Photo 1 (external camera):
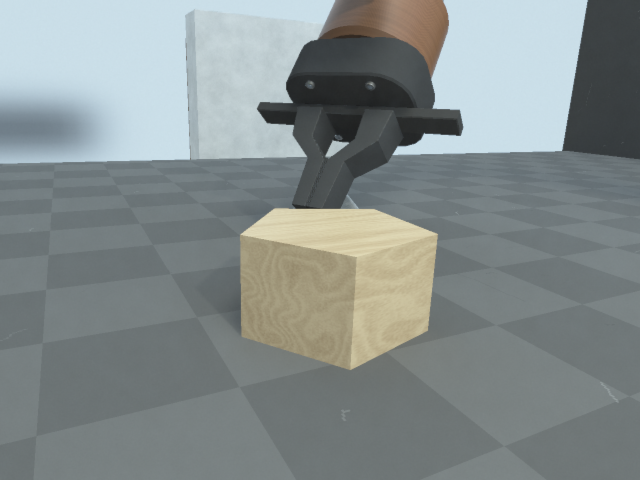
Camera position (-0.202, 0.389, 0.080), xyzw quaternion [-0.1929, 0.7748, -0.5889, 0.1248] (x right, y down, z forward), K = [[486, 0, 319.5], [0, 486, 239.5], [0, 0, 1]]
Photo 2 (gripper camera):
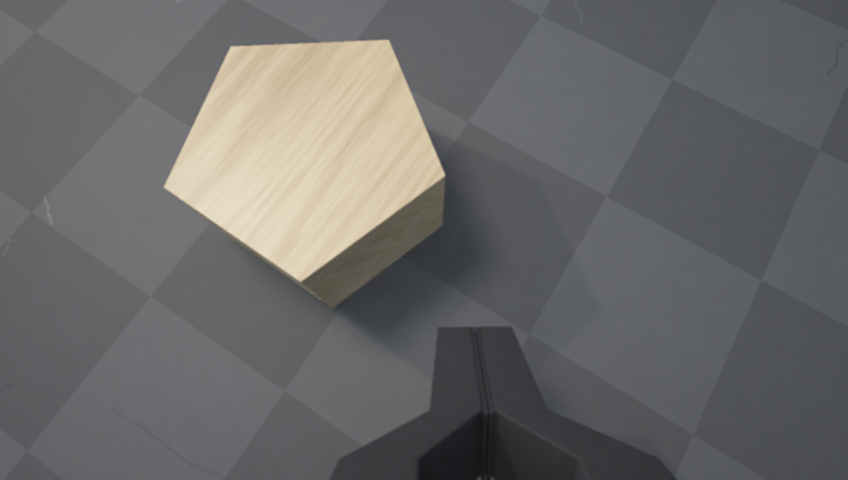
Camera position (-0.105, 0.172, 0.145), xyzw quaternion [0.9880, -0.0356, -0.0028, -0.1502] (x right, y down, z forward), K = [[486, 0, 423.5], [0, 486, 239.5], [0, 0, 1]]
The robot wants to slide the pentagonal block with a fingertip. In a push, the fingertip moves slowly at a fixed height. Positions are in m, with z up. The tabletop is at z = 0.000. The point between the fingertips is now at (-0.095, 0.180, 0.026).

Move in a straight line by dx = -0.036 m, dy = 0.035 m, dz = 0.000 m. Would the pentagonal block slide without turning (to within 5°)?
No
